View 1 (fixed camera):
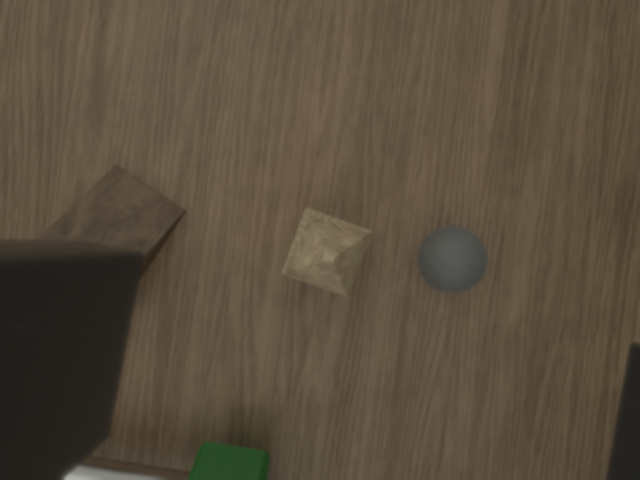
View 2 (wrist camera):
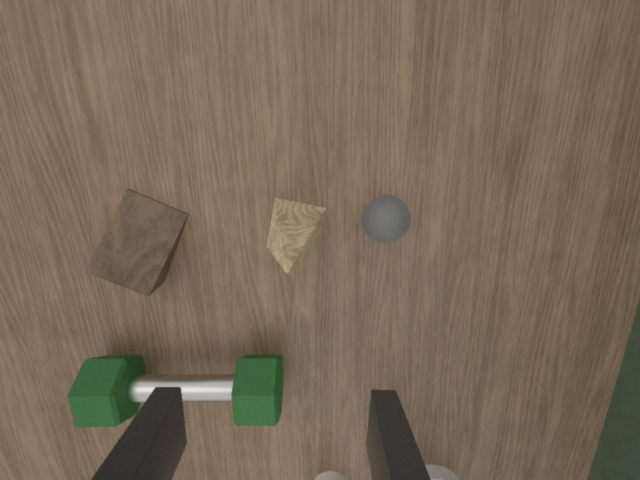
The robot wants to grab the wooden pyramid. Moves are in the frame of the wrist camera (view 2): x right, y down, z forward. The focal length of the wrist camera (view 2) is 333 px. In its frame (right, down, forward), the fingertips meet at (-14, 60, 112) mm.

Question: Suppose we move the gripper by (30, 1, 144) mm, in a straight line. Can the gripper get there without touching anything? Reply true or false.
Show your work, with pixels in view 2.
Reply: Path of the gripper's tip: (277, 417) to (339, 318)
Height above the table: 201 mm to 65 mm
Nothing is in the way.
Answer: true

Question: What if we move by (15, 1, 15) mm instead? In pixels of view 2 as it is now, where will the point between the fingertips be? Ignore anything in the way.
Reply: (320, 398)

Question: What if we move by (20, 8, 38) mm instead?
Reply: (331, 391)
